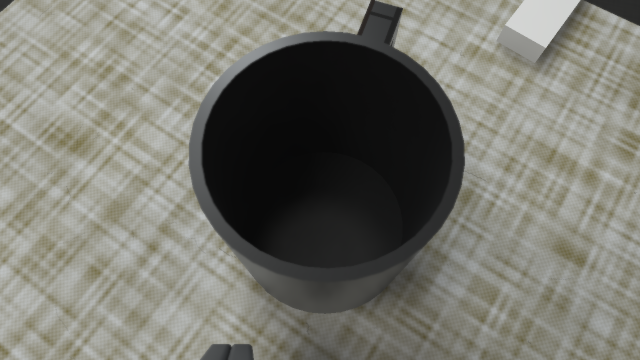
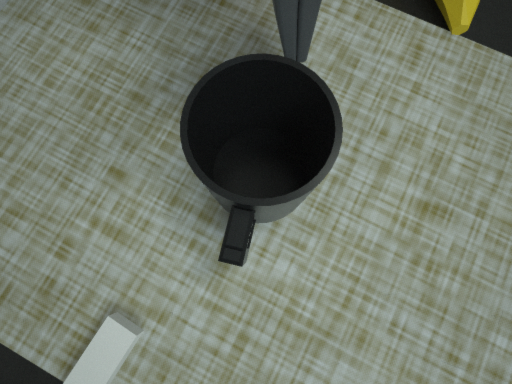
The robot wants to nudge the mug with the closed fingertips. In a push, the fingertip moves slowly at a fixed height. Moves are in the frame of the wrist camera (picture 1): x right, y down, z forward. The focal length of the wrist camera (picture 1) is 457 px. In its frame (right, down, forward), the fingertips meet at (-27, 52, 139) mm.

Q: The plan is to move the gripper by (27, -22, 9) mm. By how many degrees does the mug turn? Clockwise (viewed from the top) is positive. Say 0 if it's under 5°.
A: -10

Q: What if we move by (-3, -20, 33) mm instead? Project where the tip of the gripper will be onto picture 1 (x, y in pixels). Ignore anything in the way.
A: (242, 265)

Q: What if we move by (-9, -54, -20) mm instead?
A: (184, 173)
